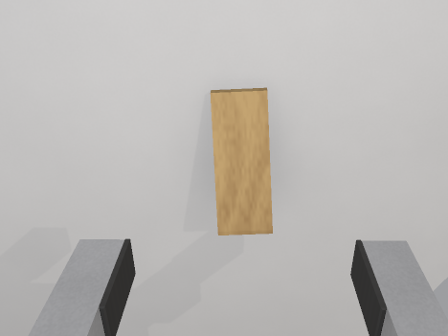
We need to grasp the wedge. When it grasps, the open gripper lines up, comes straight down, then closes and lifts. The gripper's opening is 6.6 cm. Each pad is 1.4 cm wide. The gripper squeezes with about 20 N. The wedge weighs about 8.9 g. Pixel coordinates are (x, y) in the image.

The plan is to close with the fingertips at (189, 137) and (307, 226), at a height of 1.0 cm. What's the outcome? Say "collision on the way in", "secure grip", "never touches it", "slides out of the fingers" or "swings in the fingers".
slides out of the fingers
